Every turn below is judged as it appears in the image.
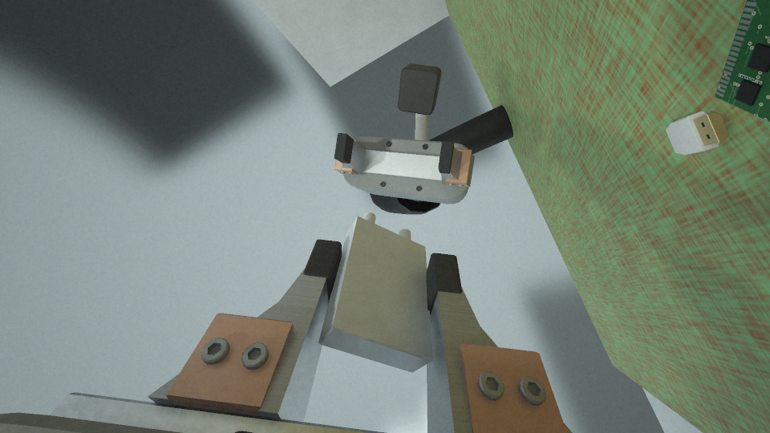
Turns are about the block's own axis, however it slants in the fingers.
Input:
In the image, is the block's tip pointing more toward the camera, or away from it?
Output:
Away
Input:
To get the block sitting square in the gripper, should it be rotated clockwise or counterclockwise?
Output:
Counterclockwise
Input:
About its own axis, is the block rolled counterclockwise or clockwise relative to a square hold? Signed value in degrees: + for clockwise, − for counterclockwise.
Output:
24.4
